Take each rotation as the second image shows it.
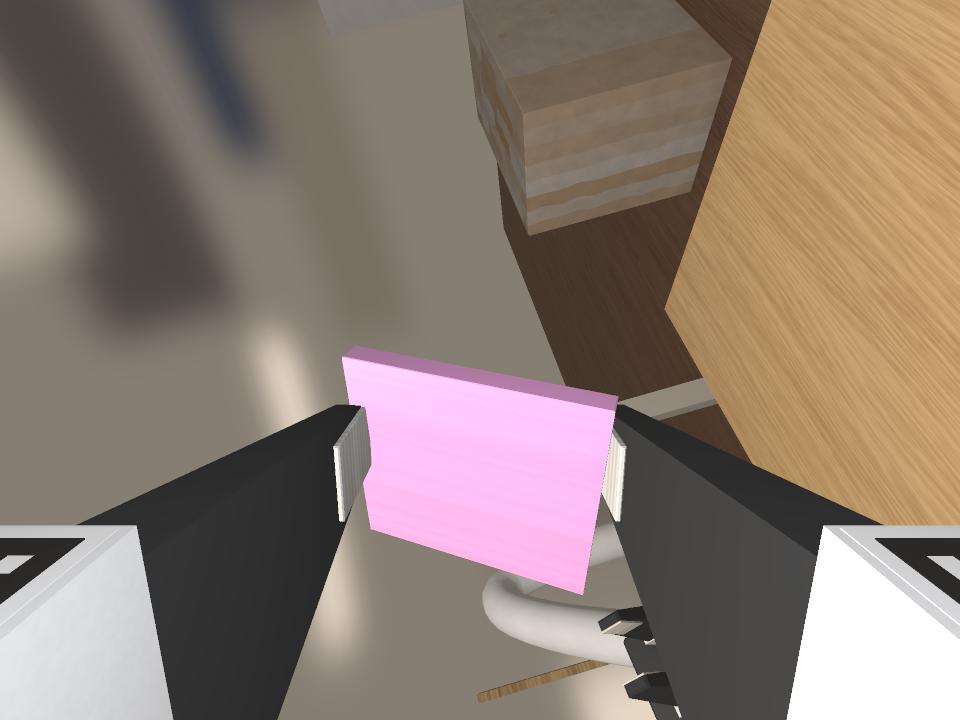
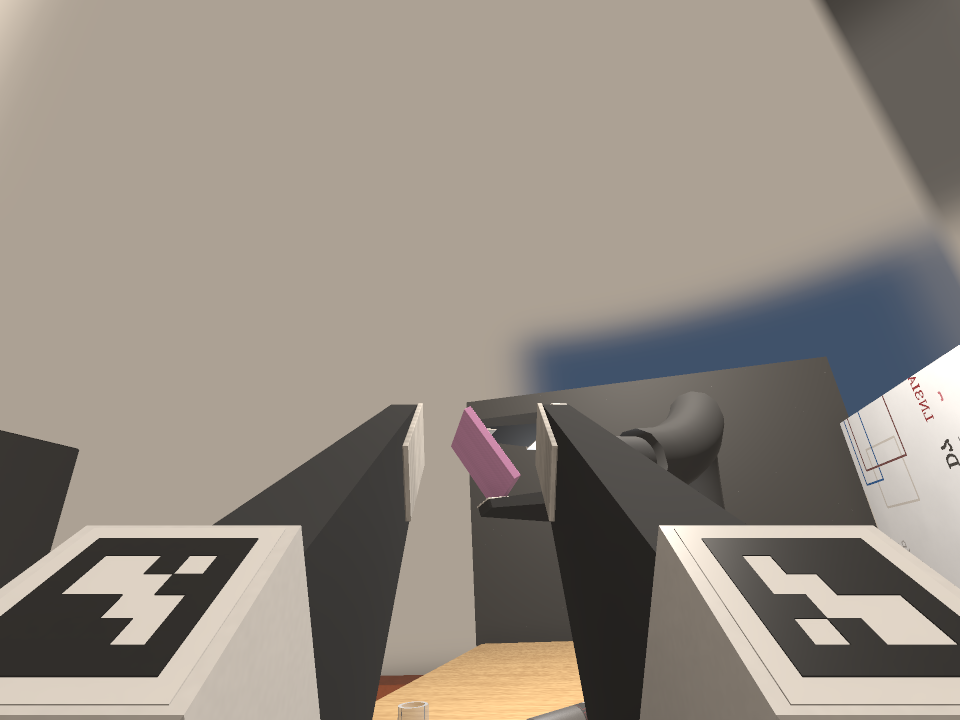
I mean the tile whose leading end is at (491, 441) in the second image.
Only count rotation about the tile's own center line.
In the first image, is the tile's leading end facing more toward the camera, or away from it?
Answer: Away
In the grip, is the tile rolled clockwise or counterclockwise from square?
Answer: Counterclockwise
